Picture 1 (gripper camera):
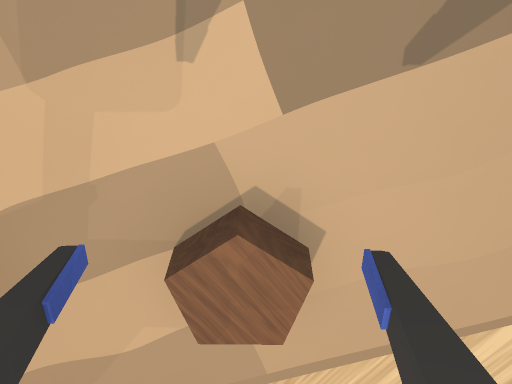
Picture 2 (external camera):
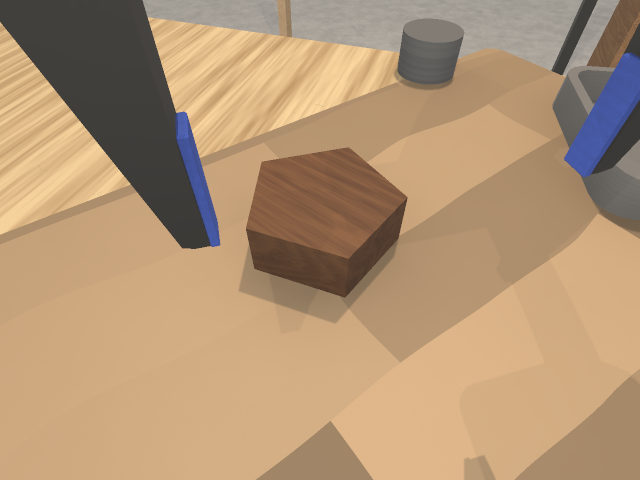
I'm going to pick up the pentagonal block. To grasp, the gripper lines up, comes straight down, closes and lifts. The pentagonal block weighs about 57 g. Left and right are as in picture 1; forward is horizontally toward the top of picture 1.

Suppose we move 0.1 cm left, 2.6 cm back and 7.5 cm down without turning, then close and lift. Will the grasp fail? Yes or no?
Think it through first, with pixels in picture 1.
Open fingertips: [149, 205] and [322, 207]
Their height above the table: 1.3 cm
Way in: clear.
Between the pads: nothing. They close 0.3 cm to the side of it.
Answer: Yes

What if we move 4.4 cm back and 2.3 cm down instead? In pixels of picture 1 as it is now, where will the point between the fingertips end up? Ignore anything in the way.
[231, 312]

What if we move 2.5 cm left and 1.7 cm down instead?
[152, 224]
